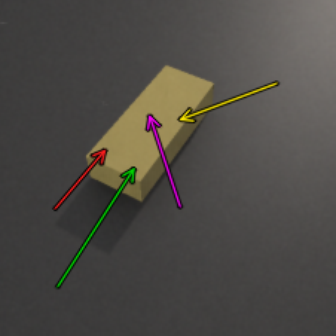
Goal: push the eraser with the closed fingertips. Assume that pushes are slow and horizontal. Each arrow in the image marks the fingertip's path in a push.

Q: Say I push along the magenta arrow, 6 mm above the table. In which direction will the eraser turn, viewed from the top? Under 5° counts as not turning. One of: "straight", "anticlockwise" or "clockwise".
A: clockwise
